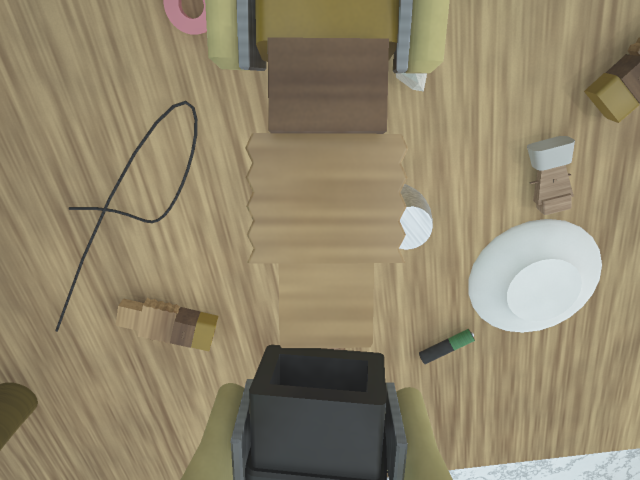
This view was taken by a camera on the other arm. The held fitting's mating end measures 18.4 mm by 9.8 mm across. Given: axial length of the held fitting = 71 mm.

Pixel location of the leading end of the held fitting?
[325, 339]
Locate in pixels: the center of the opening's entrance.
[320, 371]
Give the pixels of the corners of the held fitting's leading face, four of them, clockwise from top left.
[284, 332], [364, 332], [370, 347], [281, 348]
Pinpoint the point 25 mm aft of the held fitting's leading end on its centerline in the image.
[325, 219]
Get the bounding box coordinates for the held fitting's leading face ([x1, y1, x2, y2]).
[281, 332, 370, 348]
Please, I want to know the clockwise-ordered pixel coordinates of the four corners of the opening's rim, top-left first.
[279, 353], [368, 360], [367, 392], [269, 384]
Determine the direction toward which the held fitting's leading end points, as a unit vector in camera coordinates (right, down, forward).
[0.00, 0.99, 0.13]
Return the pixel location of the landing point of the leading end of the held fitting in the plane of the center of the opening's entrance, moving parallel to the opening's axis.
[324, 368]
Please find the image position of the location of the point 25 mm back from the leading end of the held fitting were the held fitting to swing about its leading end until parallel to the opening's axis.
[328, 224]
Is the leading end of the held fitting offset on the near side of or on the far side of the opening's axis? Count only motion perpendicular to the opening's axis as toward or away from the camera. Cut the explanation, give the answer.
far side
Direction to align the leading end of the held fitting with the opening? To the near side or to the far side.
near side
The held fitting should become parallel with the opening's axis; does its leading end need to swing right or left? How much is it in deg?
1° left
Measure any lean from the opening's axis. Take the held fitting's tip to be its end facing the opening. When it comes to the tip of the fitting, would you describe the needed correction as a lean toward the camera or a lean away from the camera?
Away
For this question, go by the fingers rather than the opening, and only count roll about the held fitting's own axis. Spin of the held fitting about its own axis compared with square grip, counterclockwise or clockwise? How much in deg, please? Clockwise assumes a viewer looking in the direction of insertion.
7° counterclockwise
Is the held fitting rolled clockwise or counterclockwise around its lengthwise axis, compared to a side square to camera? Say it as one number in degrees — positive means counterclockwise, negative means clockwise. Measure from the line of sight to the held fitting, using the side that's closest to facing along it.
2
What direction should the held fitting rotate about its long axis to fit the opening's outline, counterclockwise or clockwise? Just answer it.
clockwise
